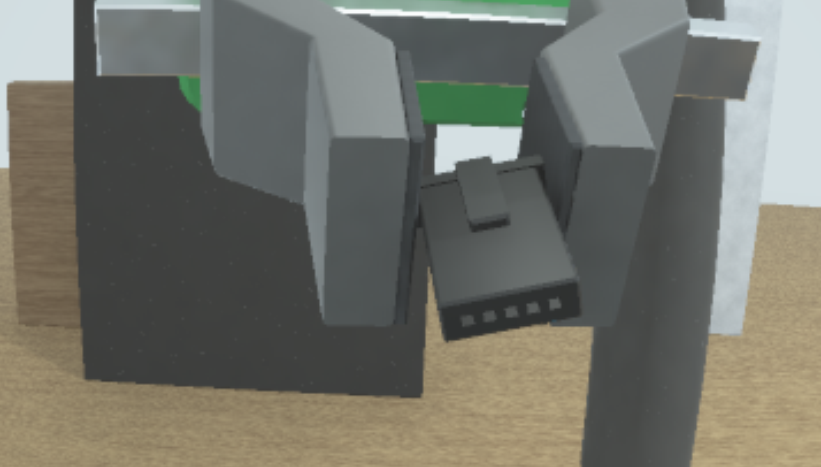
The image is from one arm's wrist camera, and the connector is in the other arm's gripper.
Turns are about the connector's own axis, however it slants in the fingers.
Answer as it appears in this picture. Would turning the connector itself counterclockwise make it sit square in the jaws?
No

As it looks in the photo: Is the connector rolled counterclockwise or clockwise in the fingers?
Counterclockwise
